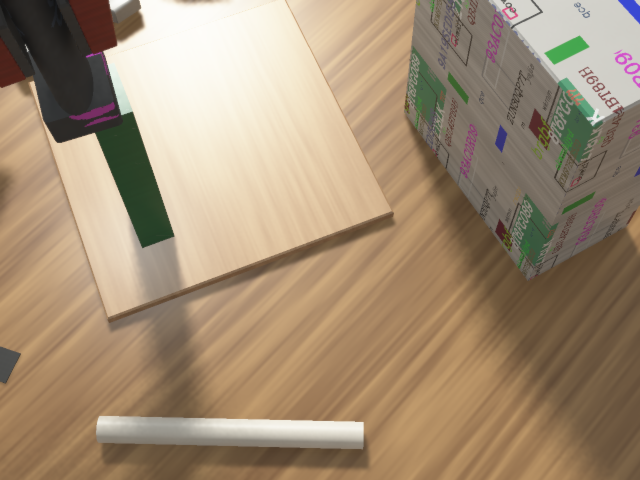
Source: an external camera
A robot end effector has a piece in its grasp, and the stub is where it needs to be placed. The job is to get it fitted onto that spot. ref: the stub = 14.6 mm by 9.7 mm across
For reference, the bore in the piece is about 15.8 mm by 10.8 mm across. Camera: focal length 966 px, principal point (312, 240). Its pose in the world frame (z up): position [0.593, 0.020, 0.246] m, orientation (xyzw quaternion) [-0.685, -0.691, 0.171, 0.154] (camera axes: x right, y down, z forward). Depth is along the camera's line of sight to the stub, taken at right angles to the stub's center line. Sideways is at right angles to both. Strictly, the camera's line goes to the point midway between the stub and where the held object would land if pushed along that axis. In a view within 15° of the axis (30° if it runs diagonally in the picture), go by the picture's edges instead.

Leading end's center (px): (81, 98)
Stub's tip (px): (103, 93)
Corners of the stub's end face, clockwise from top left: (73, 75), (114, 62), (133, 111), (91, 125)
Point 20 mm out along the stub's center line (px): (82, 37)
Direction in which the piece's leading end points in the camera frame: [0.06, 0.43, 0.90]

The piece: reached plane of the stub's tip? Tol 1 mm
Yes
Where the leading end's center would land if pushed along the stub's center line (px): (81, 99)

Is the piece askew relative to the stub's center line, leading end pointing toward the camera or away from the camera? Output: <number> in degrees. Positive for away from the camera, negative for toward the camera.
0

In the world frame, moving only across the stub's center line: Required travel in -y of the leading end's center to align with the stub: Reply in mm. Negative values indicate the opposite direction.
-5

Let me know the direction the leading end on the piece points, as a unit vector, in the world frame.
[-0.02, 0.04, -1.00]

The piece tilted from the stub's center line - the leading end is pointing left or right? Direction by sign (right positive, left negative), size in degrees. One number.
3

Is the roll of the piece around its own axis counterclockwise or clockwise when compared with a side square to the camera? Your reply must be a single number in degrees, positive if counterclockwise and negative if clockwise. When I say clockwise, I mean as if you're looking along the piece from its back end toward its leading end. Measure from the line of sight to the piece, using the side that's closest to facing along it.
-10

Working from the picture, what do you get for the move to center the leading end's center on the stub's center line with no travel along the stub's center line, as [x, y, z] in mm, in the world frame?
[-1.8, 4.7, 0.0]

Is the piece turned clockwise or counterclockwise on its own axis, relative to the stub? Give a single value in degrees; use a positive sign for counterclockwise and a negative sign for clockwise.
-5

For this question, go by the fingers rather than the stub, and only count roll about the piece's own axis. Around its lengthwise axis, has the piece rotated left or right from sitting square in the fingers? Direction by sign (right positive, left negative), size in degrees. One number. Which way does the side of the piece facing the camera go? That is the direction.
-5

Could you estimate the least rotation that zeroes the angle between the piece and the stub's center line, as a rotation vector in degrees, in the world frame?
[-2, -1, 0]

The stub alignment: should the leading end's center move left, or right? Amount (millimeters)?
Right, 5 mm
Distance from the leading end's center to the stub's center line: 5 mm
